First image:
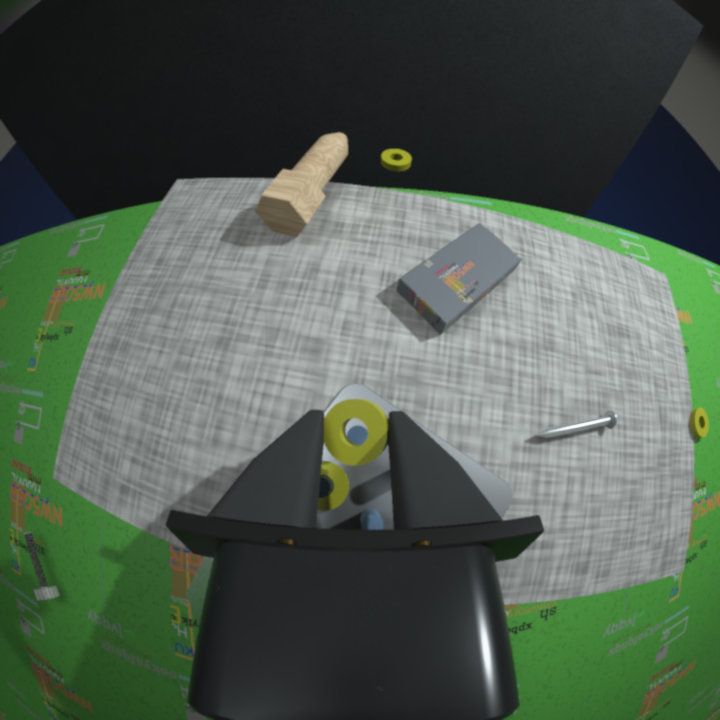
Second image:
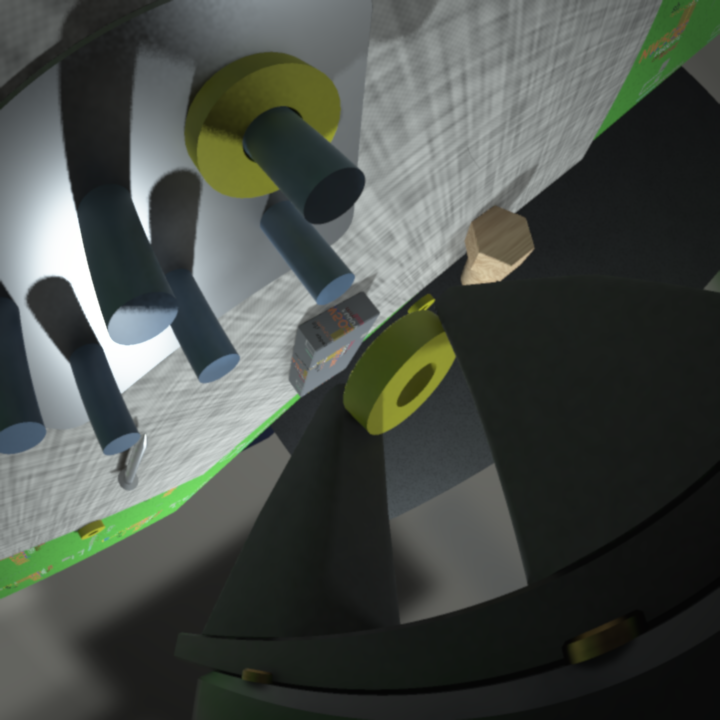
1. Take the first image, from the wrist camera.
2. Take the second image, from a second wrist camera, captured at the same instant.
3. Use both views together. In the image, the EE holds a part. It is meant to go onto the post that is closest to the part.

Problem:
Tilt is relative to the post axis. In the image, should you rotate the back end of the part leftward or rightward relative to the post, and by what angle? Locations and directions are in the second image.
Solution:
Leftward, 10.4°
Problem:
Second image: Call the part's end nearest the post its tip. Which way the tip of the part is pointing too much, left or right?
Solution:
It points too much to the left.
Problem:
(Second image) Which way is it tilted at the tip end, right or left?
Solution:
left
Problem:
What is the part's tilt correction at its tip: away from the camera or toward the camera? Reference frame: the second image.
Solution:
The tip needs 18.2° toward the camera.
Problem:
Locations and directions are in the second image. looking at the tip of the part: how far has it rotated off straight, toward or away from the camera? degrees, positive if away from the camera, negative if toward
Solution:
+18.2°
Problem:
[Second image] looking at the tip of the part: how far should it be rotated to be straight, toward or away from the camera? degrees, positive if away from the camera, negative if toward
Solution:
-18.2°
